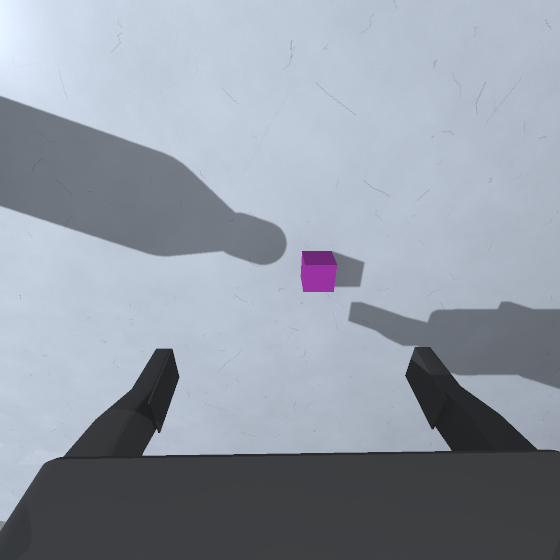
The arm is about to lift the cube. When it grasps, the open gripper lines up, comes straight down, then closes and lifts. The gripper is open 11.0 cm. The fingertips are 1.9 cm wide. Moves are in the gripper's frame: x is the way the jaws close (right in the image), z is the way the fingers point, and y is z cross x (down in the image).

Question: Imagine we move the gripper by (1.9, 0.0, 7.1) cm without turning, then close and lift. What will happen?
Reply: The fingers miss it, and close on air.

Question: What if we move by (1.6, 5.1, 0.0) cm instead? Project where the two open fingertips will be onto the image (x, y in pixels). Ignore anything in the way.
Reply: (221, 428) and (416, 425)

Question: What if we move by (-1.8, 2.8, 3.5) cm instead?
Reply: (171, 353) and (347, 351)

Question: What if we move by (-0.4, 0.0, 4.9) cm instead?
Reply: (192, 302) and (370, 301)

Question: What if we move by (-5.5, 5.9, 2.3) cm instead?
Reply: (116, 401) and (288, 399)

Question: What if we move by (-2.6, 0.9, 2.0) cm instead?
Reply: (141, 347) and (344, 346)

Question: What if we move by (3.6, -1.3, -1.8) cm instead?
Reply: (250, 374) and (525, 372)

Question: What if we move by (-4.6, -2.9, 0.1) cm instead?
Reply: (52, 312) and (316, 311)

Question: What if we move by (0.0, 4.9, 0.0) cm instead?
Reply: (191, 425) and (388, 423)
